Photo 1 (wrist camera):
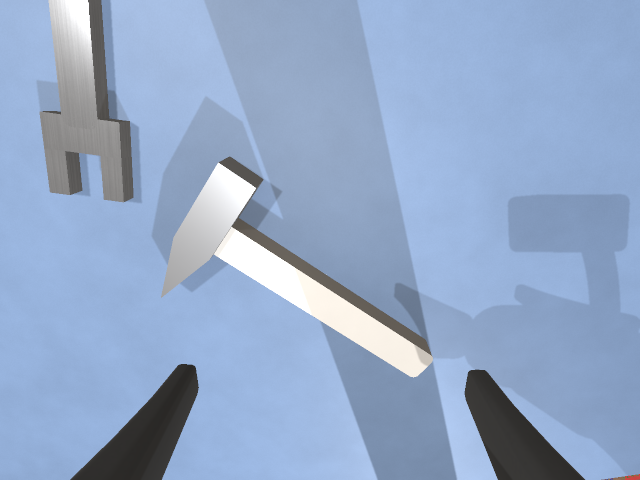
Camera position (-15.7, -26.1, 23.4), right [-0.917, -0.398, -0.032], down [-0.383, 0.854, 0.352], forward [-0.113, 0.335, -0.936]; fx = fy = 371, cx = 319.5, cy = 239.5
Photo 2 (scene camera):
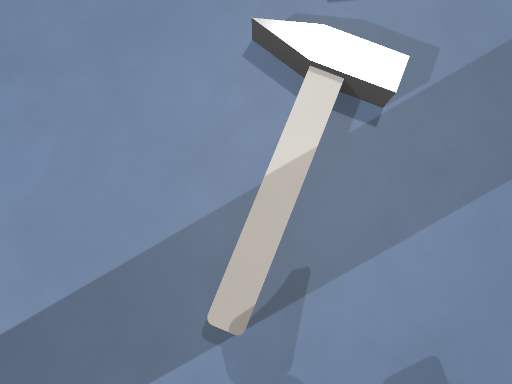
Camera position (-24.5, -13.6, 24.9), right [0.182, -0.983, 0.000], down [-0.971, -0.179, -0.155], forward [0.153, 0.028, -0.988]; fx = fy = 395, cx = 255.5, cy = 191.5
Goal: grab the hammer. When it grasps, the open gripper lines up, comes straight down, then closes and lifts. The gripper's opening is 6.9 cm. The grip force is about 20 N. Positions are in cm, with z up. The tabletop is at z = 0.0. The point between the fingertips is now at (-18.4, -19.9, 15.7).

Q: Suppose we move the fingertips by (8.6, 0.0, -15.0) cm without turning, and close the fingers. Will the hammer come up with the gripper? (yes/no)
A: no

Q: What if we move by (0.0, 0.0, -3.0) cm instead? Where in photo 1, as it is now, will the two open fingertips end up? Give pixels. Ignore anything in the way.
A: (228, 314) and (435, 317)

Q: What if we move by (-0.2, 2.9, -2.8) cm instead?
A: (205, 383) and (400, 387)
